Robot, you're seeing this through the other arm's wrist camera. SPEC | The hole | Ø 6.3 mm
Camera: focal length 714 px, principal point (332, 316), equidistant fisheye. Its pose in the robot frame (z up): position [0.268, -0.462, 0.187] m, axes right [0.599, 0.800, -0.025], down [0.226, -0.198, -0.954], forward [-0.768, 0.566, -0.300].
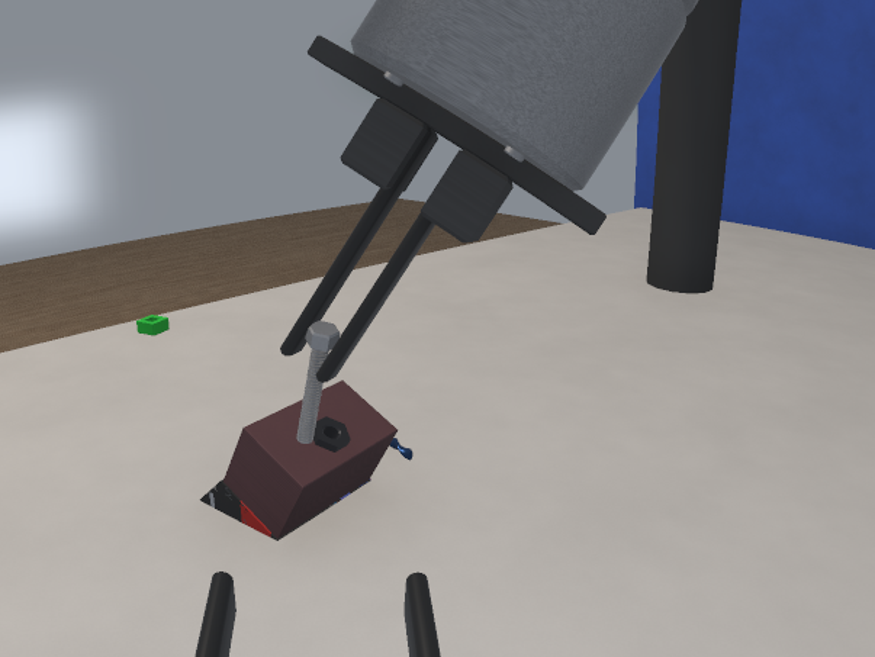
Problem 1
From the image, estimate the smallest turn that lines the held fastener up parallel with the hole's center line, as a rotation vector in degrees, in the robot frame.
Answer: [-5, 10, 1]
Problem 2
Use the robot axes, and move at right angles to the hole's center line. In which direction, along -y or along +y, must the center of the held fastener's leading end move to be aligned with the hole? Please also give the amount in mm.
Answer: +y, 36.5 mm
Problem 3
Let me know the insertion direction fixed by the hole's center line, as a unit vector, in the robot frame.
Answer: [-0.45, -0.10, -0.89]
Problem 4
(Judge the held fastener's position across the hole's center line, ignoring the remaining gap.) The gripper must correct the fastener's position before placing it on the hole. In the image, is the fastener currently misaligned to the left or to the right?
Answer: To the left
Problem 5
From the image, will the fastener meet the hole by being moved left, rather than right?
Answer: No
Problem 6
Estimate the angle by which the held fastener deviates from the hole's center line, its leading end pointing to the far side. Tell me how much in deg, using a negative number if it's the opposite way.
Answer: -2
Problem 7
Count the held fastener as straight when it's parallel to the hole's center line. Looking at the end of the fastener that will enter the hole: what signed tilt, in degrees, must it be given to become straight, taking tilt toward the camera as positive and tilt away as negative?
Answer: -2°
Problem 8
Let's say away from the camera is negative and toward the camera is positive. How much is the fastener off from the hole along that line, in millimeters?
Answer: +41.0 mm
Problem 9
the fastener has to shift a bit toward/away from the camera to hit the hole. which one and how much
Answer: away, 41.0 mm
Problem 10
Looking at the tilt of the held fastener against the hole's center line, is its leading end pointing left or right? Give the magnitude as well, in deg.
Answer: Right, 12°
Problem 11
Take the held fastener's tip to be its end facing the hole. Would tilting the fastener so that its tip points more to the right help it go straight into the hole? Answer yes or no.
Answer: no
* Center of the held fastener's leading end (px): (304, 439)
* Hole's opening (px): (331, 431)
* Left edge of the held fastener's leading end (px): (297, 436)
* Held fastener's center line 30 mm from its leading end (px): (319, 355)
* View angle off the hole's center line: 48°
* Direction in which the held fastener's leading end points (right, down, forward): [-0.15, 0.85, 0.50]
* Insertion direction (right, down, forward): [-0.33, 0.77, 0.55]
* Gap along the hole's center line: 29.4 mm
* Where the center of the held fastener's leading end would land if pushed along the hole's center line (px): (276, 498)
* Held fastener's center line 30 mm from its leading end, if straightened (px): (338, 365)
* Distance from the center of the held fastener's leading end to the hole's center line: 41.6 mm
